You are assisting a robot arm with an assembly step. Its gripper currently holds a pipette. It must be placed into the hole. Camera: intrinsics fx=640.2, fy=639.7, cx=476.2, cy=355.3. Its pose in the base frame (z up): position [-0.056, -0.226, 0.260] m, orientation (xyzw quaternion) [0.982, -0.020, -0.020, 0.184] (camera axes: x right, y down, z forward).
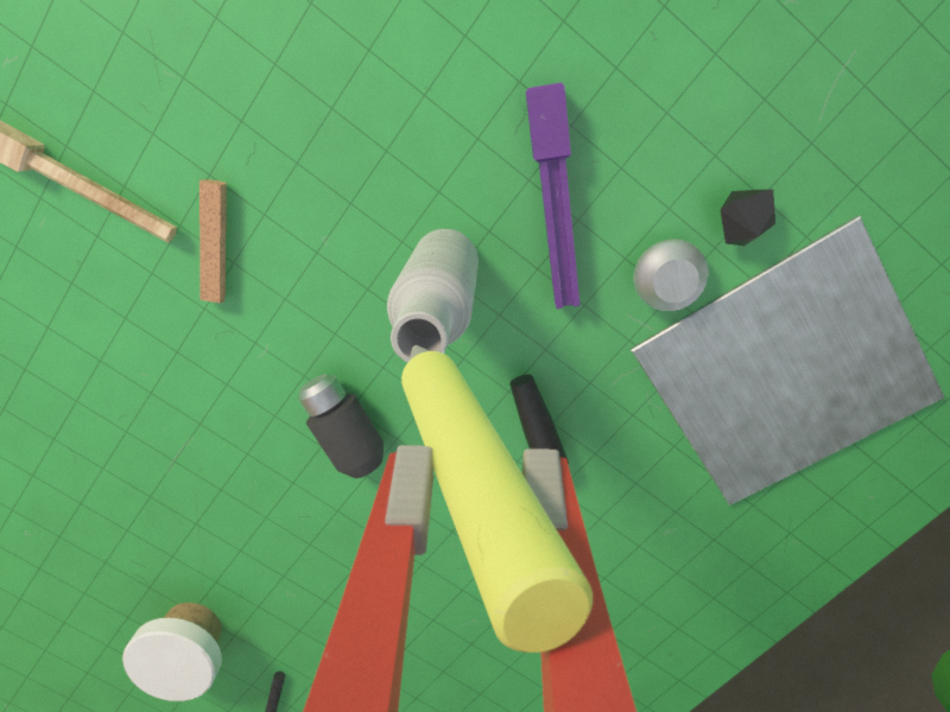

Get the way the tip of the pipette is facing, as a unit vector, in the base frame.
[-0.28, 0.01, -0.96]

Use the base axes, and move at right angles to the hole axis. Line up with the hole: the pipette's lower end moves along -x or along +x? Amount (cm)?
-x, 0.01 cm

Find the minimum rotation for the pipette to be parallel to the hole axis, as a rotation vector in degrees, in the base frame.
[-1, -16, 0]

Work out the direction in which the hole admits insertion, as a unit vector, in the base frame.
[0.00, 0.00, -1.00]

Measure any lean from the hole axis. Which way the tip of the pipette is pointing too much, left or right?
It points too much to the left.

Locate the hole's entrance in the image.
(418, 339)

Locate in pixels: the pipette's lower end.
(416, 349)

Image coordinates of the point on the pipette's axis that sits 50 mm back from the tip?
(459, 437)

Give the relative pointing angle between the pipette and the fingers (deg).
22°

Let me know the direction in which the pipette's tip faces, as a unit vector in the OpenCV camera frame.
[-0.25, -0.35, 0.90]

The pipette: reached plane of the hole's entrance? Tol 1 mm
no

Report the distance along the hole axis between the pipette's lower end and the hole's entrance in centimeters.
0.71 cm

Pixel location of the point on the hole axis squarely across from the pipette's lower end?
(415, 348)

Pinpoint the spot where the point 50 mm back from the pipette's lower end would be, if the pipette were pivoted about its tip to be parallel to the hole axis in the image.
(384, 441)

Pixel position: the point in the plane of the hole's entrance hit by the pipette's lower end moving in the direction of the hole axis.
(419, 340)

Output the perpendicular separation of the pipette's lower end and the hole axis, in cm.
0.01 cm
